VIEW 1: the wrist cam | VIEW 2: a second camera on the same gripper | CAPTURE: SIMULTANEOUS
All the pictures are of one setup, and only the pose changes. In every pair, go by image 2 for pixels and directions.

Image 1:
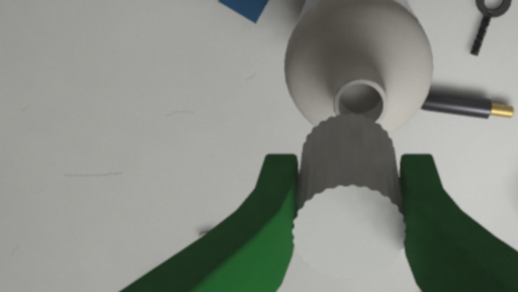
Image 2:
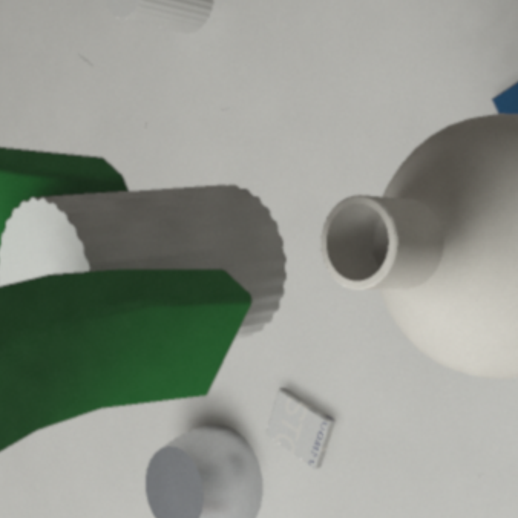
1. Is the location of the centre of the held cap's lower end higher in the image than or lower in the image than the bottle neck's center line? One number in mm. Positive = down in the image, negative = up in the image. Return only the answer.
+3.1
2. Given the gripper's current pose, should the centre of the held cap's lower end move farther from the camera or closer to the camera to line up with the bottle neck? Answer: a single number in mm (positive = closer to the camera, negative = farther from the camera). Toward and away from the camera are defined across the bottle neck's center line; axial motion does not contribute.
+5.7
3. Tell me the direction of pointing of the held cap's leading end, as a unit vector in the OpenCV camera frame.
[0.76, -0.11, 0.64]

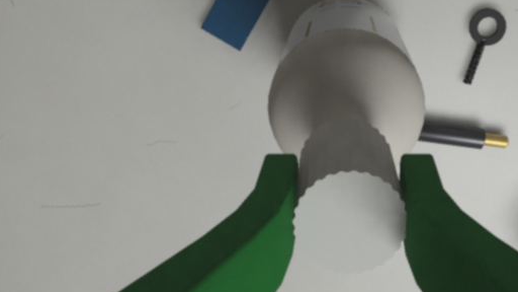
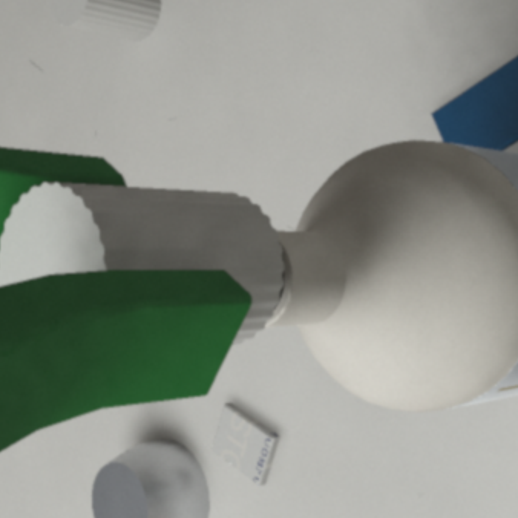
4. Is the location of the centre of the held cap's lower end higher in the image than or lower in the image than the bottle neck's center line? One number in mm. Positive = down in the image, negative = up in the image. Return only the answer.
-1.5
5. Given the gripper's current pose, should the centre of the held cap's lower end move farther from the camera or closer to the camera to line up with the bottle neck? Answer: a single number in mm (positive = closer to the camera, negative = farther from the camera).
-0.4
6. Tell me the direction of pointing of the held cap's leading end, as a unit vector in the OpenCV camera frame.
[0.70, -0.02, 0.71]

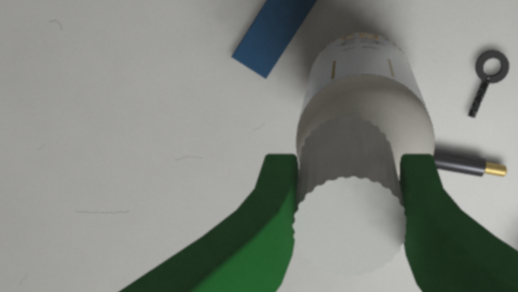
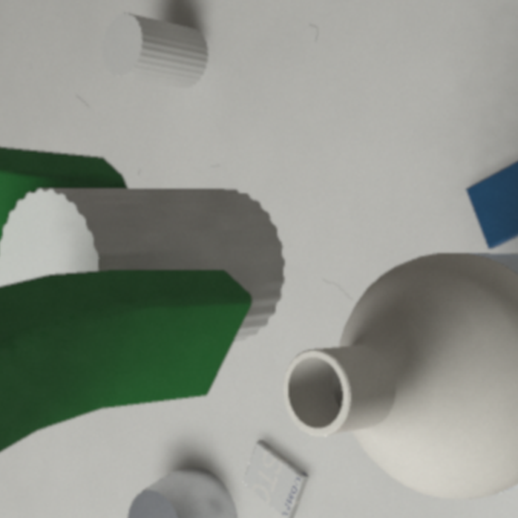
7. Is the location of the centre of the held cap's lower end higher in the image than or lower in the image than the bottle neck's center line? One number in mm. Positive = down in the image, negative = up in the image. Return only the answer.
-20.0
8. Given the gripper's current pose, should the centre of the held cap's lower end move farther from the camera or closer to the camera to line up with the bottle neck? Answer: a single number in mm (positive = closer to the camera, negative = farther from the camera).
-8.4
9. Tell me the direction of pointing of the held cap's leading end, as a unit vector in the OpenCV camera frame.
[0.73, -0.06, 0.69]
